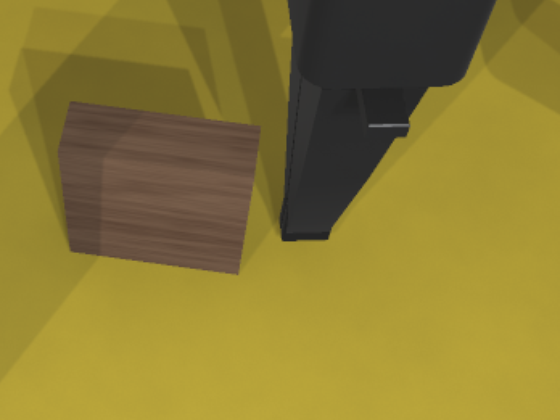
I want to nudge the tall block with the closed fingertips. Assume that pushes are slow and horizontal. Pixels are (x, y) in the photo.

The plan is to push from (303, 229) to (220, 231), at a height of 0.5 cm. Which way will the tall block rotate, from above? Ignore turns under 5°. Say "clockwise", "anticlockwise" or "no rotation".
no rotation
